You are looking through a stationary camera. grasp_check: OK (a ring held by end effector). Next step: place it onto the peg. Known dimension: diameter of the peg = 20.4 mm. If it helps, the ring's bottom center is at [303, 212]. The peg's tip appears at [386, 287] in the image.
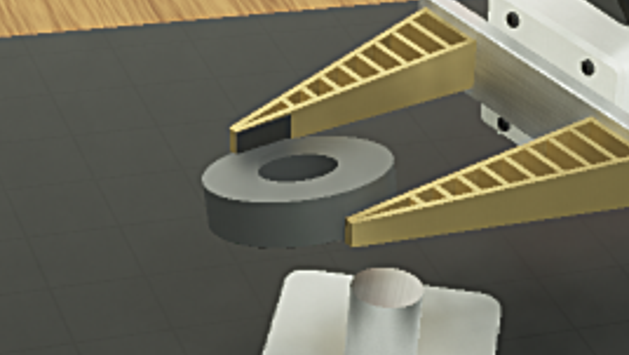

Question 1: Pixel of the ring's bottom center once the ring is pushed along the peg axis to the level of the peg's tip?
[300, 249]

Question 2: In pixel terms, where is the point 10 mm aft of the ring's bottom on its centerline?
[299, 178]

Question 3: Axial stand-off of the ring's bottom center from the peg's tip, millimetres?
12 mm

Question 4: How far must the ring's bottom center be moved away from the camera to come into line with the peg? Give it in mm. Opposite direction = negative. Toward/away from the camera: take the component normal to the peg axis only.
-16

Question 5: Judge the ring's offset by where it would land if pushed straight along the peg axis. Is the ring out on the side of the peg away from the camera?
Yes

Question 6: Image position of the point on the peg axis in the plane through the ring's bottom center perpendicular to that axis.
[390, 250]

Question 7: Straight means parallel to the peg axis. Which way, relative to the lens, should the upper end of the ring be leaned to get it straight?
Toward the lens

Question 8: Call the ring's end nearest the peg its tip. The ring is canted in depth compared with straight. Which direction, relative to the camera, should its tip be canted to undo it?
Away from the camera

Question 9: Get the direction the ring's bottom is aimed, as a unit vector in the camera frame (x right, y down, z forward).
[0.09, 0.92, 0.38]

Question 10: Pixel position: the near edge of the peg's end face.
[385, 307]

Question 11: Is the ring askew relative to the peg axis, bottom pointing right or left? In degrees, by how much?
Right, 10.6°

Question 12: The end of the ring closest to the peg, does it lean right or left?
It leans right.
